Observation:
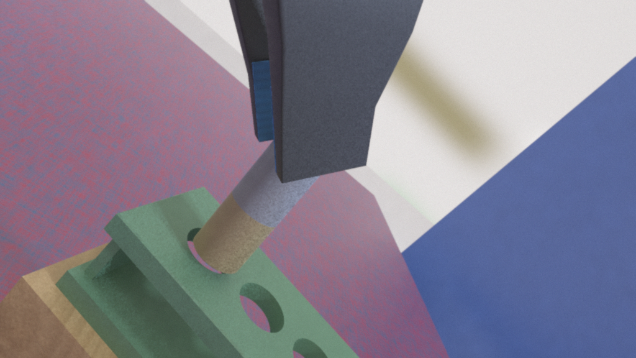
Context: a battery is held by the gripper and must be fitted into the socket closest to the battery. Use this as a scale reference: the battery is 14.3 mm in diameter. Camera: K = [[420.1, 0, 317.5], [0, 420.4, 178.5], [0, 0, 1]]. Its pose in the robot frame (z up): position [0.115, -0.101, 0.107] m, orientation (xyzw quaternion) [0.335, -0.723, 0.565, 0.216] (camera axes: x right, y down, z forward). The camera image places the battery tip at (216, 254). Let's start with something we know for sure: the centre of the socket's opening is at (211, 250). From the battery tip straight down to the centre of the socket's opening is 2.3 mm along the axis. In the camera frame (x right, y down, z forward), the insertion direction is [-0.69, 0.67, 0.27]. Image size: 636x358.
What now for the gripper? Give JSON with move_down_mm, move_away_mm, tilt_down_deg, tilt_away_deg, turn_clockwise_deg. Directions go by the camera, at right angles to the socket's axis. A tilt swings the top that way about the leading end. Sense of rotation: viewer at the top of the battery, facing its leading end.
{"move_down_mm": -1.6, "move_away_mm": 3.4, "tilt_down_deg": 5, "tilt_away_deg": -4, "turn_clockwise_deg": 0}
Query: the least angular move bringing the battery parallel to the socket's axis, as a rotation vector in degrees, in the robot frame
[-3, -5, 0]
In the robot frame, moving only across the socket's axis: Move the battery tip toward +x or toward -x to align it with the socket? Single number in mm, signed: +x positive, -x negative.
2.0
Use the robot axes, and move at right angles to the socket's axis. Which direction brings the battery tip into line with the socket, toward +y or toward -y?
-y
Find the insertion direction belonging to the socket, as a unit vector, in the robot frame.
[0.00, 0.00, -1.00]
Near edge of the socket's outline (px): (199, 262)
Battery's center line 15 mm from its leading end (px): (251, 212)
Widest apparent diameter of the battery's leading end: 55 px
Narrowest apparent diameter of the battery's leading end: 27 px
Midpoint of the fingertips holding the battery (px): (307, 148)
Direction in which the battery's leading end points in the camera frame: [-0.64, 0.74, 0.20]
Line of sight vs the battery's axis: 61.9°
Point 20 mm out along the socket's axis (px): (260, 201)
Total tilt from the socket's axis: 6.1°
